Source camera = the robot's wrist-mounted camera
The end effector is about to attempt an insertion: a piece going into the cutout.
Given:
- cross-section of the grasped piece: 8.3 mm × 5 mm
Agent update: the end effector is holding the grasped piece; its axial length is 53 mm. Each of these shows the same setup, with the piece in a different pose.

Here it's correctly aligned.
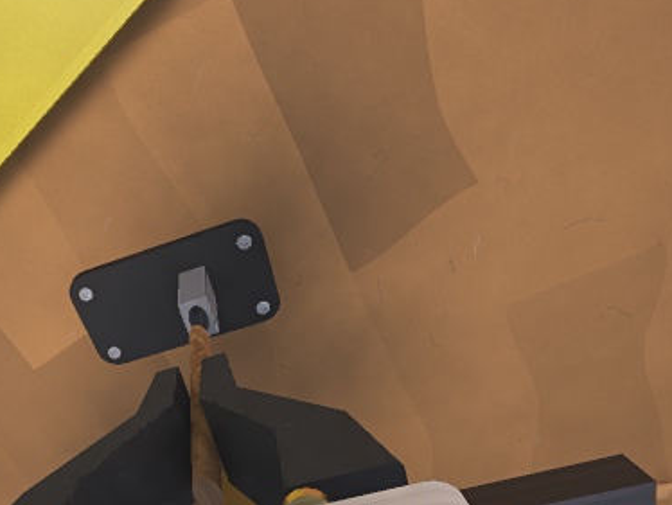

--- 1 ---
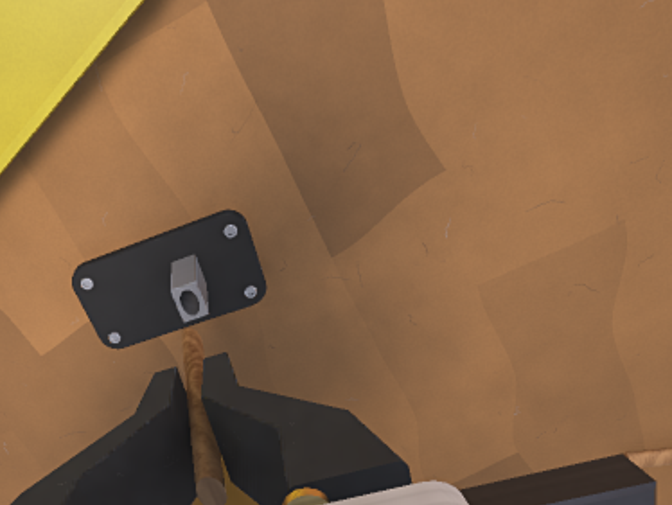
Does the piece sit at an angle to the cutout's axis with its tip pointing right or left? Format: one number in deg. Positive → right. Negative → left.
-3
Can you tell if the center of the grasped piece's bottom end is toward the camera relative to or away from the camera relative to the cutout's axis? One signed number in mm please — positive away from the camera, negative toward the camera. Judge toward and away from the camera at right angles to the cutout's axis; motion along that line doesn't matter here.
-1.9
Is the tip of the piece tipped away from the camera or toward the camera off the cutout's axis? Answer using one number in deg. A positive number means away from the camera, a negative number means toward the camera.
1
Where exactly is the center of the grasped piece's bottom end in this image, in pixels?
(192, 341)
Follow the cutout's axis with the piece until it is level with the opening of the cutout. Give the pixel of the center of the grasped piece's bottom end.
(190, 297)

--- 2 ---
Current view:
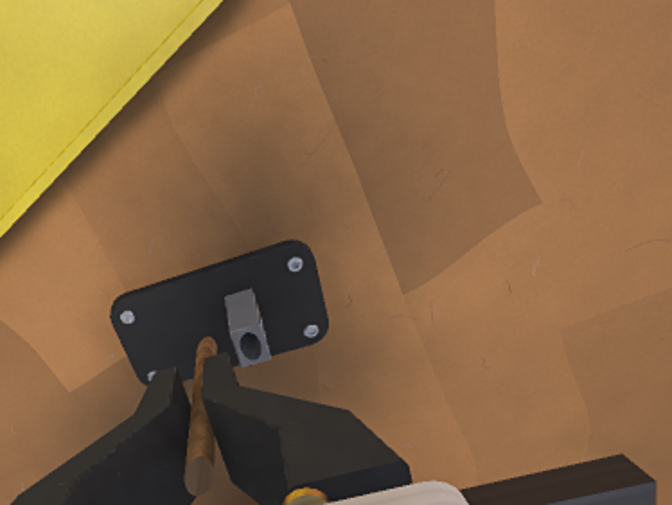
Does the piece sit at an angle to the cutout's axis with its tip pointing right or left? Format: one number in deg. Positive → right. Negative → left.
2
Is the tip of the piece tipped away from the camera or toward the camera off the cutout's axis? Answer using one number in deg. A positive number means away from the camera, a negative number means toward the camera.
9
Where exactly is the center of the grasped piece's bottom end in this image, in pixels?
(206, 351)
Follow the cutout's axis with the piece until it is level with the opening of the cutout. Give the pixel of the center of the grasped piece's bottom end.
(206, 350)

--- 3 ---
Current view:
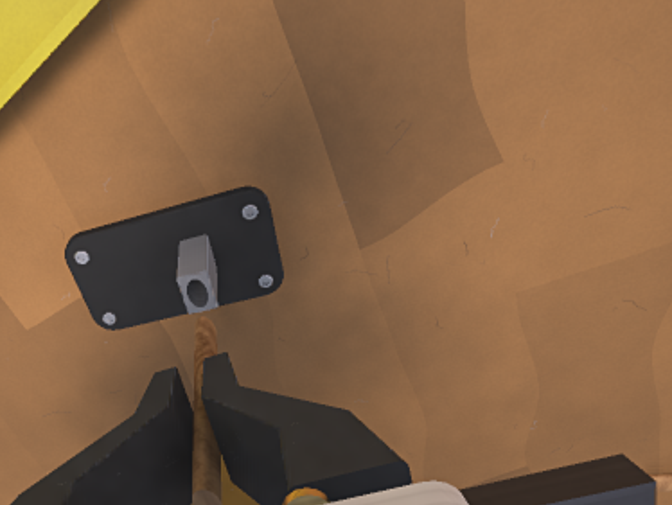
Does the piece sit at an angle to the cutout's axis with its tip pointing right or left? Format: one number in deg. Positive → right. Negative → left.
0
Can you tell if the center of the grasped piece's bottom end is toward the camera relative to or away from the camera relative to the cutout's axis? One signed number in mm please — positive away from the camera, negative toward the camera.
4.8
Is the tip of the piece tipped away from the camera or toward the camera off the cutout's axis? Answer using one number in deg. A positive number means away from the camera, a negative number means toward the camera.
0
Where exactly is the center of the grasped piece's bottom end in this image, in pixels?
(205, 330)
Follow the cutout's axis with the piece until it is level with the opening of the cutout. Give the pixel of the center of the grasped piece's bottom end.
(205, 309)

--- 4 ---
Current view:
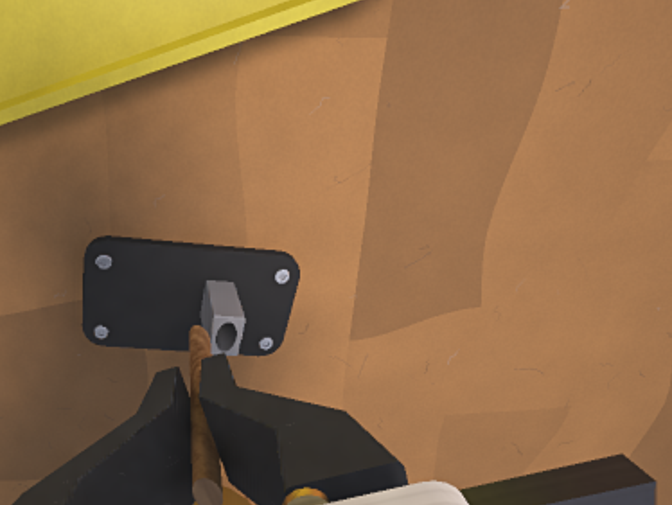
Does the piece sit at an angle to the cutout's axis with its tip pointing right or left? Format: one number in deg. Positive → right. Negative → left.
4
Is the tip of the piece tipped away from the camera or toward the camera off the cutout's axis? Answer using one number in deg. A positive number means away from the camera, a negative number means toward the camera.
2
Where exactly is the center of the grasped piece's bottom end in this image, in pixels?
(199, 339)
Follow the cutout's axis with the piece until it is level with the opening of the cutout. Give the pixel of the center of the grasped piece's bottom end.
(199, 338)

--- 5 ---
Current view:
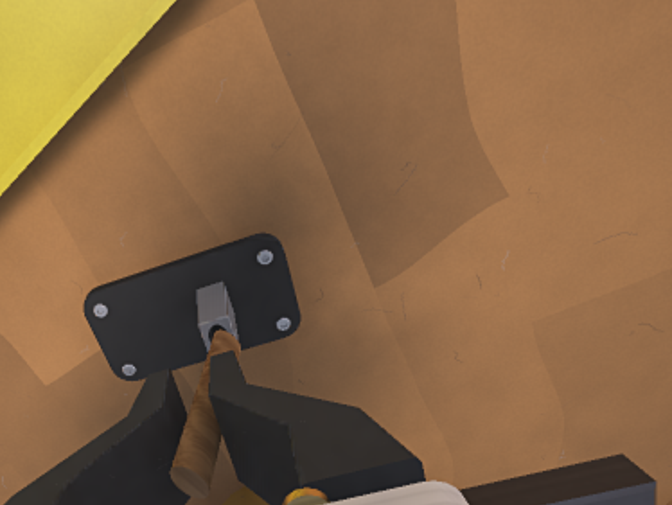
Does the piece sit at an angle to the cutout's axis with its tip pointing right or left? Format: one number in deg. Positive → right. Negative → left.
10
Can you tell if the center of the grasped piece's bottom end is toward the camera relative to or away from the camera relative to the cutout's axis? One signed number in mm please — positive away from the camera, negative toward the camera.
-0.3
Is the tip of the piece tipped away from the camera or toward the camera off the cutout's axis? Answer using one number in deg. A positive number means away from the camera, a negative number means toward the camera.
5
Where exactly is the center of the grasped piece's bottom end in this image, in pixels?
(227, 342)
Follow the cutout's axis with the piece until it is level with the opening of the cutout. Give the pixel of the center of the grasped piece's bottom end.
(226, 336)

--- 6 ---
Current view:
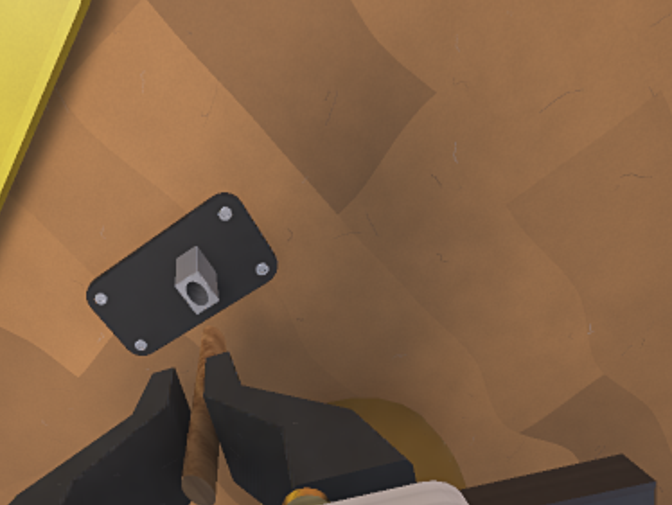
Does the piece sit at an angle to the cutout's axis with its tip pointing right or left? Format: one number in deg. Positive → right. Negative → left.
5
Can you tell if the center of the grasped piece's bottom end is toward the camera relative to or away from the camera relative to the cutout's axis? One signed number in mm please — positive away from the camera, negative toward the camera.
0.4
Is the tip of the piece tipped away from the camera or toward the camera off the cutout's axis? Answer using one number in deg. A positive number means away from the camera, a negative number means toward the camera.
1
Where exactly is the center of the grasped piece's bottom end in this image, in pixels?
(214, 339)
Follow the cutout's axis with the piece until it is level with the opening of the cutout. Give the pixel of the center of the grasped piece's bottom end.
(210, 294)

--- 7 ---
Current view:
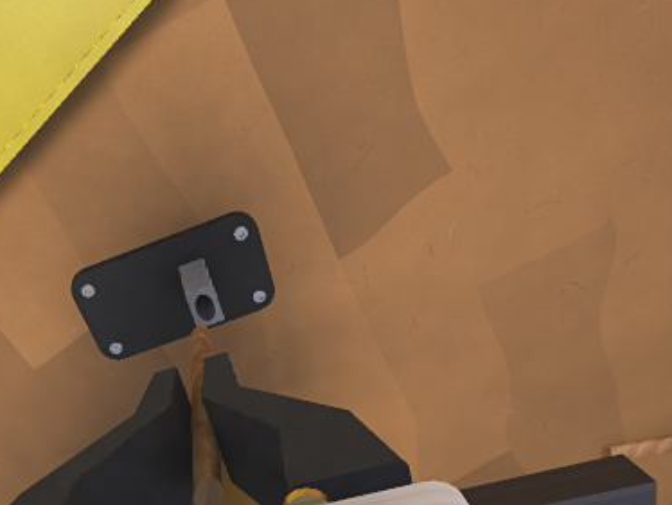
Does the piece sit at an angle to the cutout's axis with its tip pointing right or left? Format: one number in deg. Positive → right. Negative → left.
6
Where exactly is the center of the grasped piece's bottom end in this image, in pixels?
(199, 339)
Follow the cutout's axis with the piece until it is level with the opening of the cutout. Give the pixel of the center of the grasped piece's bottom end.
(192, 309)
